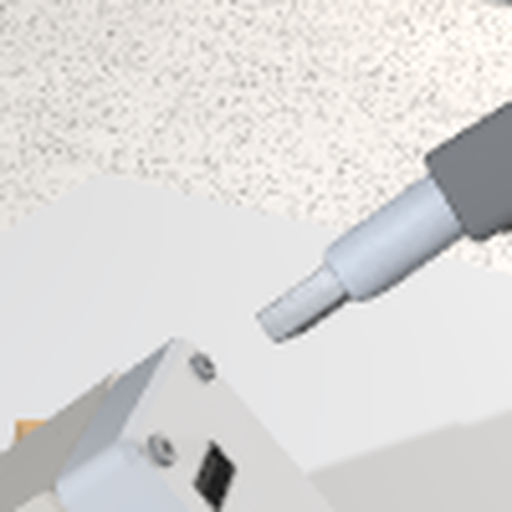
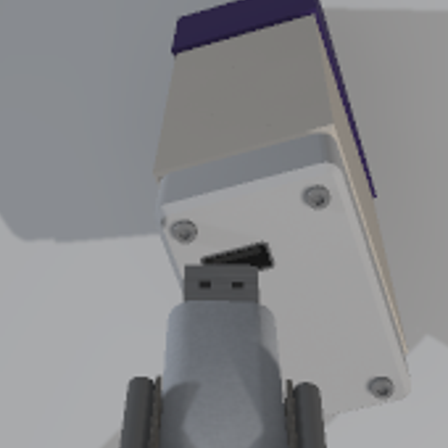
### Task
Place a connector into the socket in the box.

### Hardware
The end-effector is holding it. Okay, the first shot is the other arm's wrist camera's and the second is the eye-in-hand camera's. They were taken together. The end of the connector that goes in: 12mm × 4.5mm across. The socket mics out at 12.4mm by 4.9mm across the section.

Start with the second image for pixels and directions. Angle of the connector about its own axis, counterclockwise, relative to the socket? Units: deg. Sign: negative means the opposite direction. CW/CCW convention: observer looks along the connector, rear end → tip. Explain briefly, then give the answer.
Across its tip, its midline runs from (184, 275) to (256, 276)
Matched to the socket, that would run from (186, 285) to (255, 266)
So it's rolled about 19° clockwise
=> -19
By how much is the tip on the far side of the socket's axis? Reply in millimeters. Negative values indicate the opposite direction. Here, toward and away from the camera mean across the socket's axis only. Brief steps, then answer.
The second image: tip at (220, 276), socket at (237, 262)
The first image: tip at (280, 325), socket at (215, 476)
Let g be the gap along the axis, d the offset away from the second image's camera, and s the offset to the right in the second image
s ≈ -2.9 mm
In the second image it looks 2.2 mm out along the axis: 0.57 g + 0.82 d + 0.01 s = 2.2
In the first image it looks 17.8 mm out along the axis: 0.89 g - 0.01 d + 0.46 s = 17.8
Solving: g = 21.4 mm, d = -12.1 mm
=> -12.1
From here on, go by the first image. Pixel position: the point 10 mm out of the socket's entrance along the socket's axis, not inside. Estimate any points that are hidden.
(270, 441)
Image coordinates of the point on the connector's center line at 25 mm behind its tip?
(433, 215)
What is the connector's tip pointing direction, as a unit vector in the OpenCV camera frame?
[-0.72, 0.51, 0.48]
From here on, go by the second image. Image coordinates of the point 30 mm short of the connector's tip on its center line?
(222, 408)
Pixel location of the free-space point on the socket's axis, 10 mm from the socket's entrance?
(236, 295)
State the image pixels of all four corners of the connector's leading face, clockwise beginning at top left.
(184, 263), (257, 264), (256, 288), (184, 287)
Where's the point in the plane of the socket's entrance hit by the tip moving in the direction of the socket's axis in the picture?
(224, 206)
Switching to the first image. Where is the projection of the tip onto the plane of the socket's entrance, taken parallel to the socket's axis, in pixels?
(160, 407)
